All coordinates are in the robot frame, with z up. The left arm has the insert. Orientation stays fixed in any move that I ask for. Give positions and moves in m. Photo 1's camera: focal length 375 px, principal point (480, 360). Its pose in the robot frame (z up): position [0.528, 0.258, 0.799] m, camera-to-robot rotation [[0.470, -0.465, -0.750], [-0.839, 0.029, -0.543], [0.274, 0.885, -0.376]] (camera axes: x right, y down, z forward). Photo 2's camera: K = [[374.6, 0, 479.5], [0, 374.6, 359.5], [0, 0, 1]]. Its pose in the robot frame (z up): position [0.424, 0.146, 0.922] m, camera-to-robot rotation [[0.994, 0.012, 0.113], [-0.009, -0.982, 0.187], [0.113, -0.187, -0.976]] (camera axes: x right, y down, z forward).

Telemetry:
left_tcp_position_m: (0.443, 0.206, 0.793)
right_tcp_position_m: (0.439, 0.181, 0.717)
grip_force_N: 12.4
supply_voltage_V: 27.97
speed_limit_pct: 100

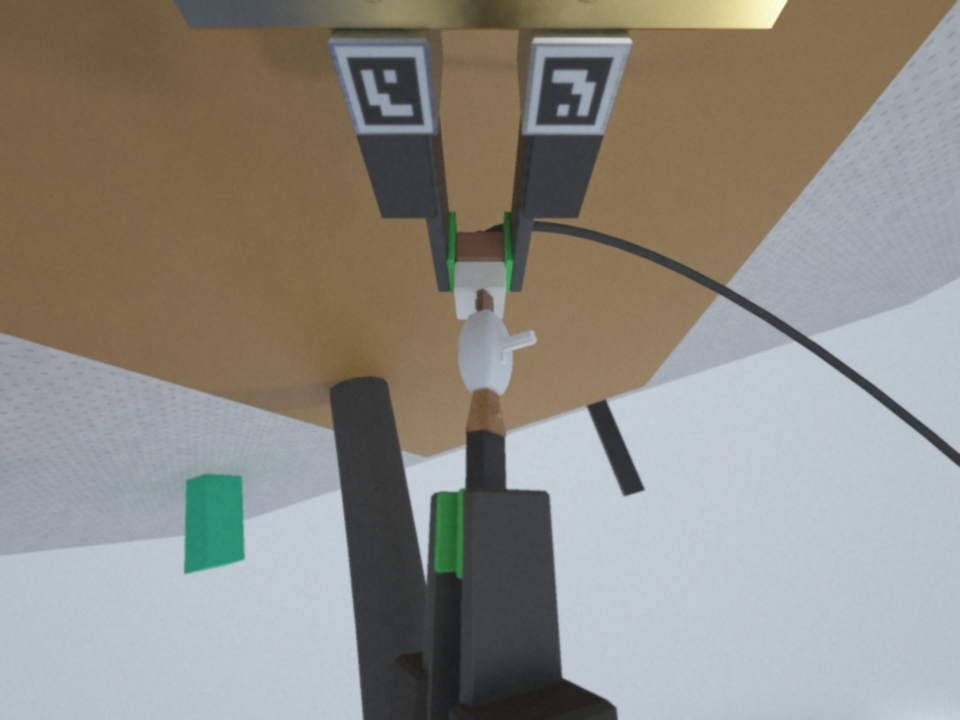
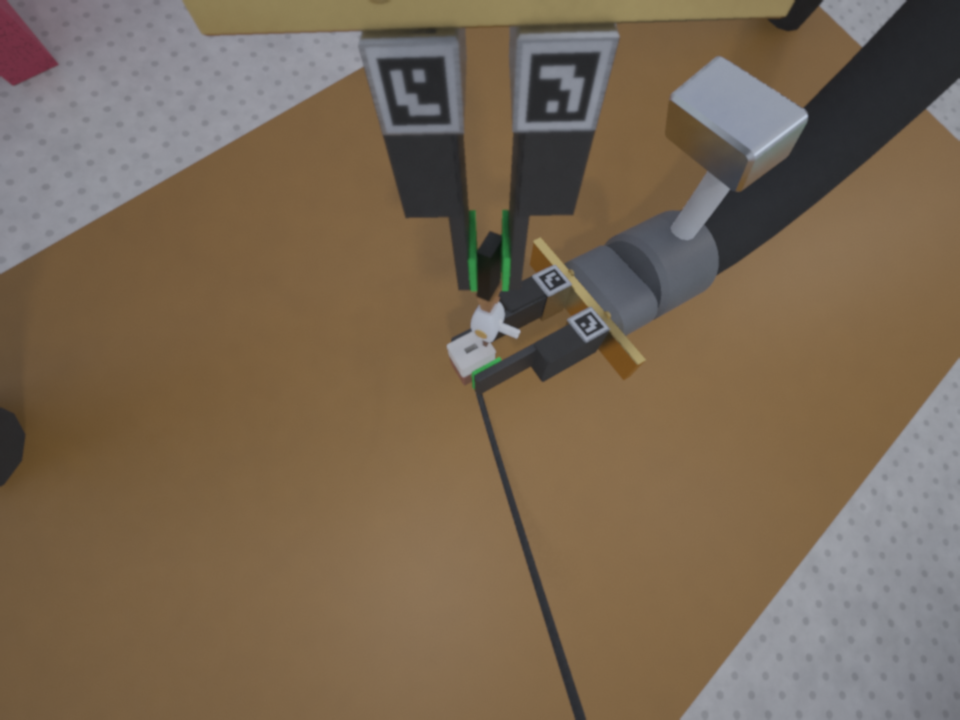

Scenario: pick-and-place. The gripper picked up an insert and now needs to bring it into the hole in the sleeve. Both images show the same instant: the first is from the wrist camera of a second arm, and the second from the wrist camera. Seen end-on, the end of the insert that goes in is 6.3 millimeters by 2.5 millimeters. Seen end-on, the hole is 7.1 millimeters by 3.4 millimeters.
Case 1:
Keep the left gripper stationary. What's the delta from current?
(0.000, 0.000, 0.000)
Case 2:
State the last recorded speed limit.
100%
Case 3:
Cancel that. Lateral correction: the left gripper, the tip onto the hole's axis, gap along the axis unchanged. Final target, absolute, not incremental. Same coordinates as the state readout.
(0.435, 0.203, 0.793)
